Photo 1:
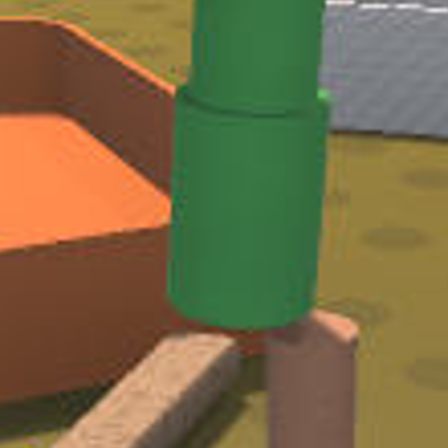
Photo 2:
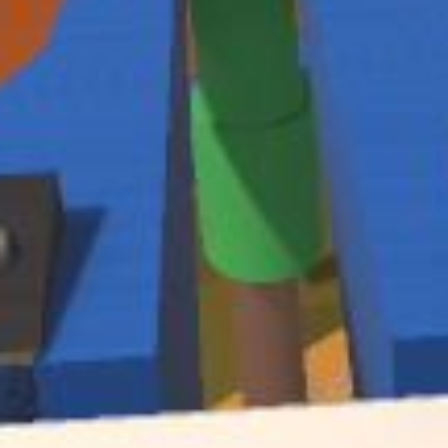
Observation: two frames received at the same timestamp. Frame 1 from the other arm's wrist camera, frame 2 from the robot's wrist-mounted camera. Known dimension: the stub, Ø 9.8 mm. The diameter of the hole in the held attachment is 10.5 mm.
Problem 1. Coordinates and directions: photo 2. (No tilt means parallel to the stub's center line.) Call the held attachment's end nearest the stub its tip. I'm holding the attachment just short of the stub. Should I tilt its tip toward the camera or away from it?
Away from the camera.

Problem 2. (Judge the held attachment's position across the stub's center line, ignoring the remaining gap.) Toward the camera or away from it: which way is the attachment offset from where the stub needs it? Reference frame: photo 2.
Toward

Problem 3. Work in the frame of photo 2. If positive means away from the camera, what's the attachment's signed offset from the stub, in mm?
-8.0 mm
